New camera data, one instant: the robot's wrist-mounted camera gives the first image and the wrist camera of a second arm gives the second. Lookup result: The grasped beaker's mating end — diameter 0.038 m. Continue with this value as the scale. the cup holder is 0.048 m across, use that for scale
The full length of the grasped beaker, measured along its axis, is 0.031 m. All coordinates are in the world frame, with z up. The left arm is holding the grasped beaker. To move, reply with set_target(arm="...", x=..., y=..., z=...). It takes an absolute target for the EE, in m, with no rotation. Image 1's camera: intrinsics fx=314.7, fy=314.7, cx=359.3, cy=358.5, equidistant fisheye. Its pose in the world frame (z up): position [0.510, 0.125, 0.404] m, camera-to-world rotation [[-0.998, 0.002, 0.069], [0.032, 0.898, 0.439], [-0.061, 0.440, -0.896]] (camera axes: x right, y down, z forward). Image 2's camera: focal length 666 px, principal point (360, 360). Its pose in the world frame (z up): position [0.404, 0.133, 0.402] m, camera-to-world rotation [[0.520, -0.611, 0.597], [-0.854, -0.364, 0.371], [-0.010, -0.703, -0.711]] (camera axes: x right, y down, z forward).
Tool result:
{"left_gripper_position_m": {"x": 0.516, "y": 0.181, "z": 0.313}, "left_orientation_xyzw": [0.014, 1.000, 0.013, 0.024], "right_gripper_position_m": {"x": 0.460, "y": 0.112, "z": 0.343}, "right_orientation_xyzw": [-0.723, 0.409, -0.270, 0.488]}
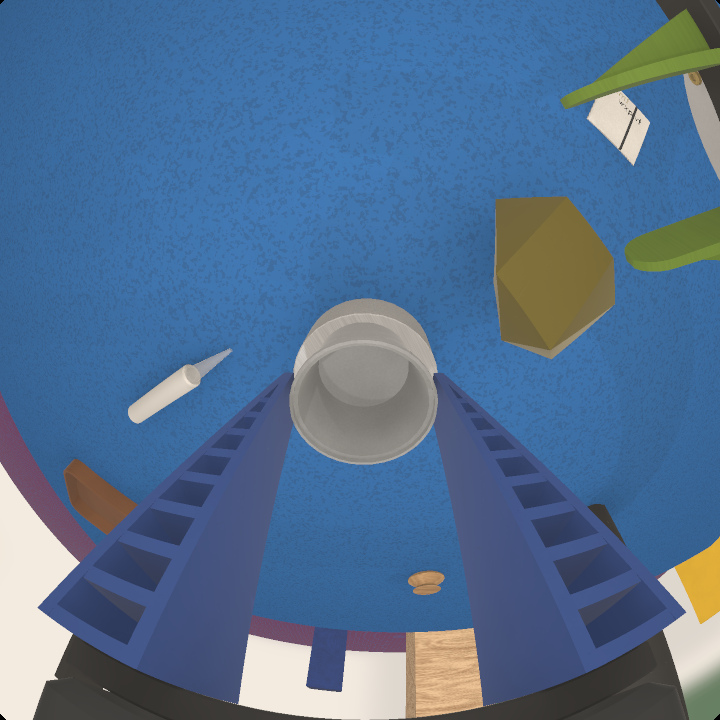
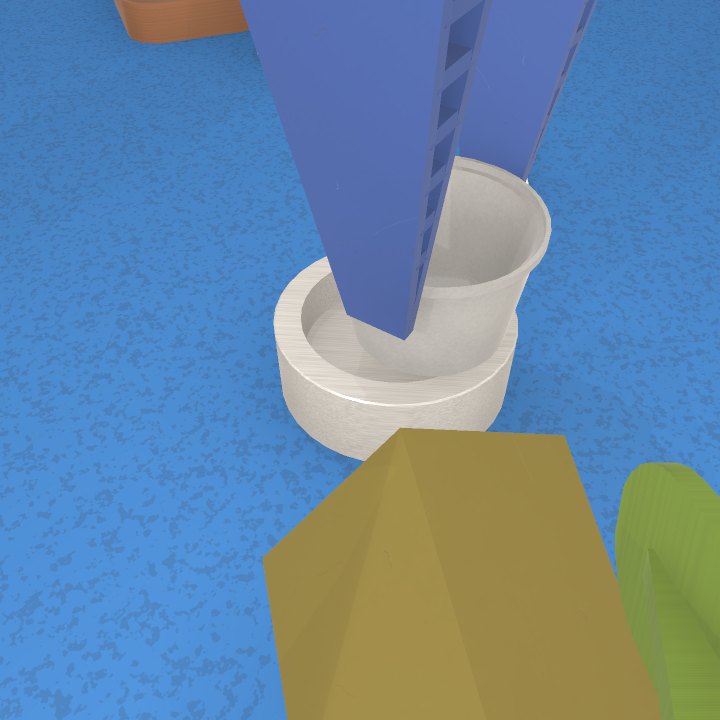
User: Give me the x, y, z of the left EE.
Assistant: {"x": 0.516, "y": 0.181, "z": 0.313}
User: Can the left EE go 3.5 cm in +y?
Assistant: set_target(arm="left", x=0.516, y=0.216, z=0.313)
